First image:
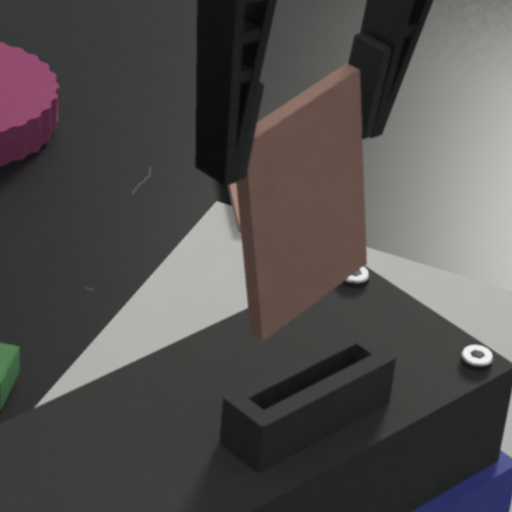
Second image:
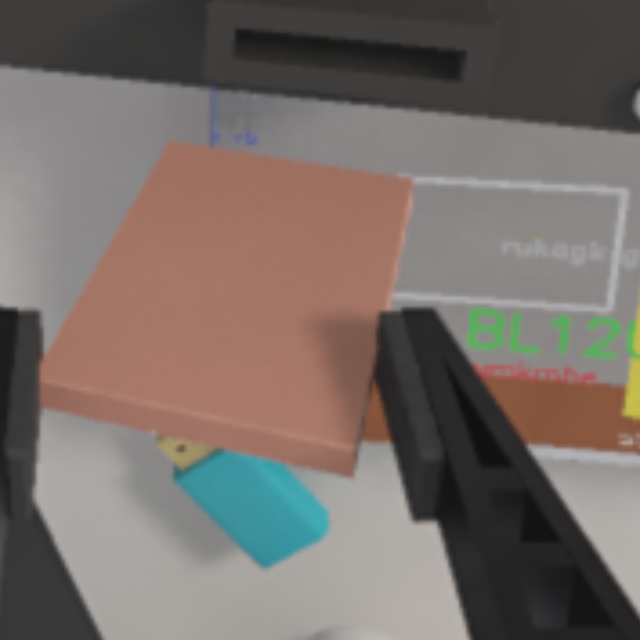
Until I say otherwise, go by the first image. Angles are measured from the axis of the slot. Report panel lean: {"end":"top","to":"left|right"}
{"end":"top","to":"left"}
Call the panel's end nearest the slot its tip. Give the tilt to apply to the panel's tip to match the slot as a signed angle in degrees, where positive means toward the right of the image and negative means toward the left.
-8°
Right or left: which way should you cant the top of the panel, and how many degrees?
Right, 8 degrees
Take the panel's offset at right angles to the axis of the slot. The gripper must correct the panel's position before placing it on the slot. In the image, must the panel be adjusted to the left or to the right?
To the right
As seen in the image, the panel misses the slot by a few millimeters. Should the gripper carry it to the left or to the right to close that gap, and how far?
To the right, 1.8 mm
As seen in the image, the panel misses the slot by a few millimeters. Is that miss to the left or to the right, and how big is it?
To the left, 1.8 mm
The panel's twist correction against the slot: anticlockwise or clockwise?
The twist correction is clockwise.
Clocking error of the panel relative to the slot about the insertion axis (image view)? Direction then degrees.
CCW 3 deg
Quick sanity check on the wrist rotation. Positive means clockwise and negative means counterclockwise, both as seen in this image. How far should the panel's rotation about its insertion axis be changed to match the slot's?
3°
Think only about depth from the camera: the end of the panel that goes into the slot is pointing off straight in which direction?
Away from the camera
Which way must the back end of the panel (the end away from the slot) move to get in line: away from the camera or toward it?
Away from the camera
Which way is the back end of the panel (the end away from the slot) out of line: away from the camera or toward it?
Toward it
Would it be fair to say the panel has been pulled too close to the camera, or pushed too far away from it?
pulled
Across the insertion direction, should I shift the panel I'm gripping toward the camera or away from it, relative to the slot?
I should shift it away from the camera.
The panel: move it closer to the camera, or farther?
Farther
